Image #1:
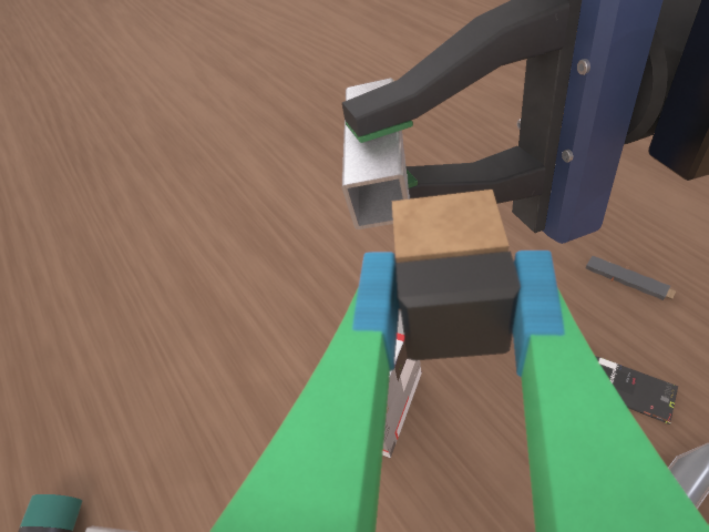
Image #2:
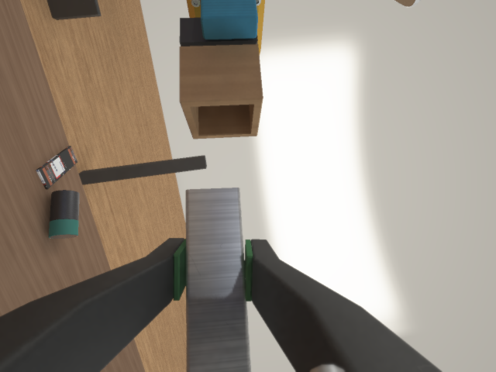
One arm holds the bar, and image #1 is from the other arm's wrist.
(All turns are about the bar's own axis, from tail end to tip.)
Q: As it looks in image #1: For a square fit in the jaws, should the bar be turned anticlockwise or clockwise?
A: Clockwise
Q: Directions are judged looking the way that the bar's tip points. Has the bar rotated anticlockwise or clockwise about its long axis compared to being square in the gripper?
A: Clockwise
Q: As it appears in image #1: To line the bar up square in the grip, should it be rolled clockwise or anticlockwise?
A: Clockwise
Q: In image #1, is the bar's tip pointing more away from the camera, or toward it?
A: Toward
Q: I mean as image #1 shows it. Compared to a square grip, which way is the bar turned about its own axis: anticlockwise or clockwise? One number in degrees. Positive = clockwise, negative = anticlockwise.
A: -4.1
